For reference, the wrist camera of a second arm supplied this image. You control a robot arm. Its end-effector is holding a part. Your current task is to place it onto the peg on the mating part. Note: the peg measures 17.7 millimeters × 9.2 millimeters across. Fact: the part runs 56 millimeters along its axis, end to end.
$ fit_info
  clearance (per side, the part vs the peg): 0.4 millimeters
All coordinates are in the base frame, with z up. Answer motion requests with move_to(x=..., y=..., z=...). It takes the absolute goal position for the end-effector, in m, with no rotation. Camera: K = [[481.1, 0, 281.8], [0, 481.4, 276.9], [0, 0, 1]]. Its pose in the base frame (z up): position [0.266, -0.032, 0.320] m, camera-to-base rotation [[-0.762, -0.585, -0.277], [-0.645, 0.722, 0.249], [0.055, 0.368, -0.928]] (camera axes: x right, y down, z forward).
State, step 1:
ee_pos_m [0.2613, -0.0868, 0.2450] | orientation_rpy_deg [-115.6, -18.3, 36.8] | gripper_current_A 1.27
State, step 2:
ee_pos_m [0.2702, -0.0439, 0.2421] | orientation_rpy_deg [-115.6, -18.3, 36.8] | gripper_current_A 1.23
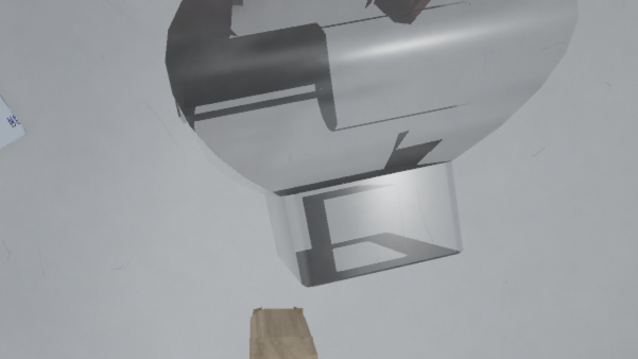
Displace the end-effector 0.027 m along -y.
move_to(x=0.2702, y=-0.0709, z=0.2421)

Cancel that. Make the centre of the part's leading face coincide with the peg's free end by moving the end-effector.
move_to(x=0.2732, y=-0.0295, z=0.2460)

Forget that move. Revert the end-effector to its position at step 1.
move_to(x=0.2613, y=-0.0868, z=0.2450)
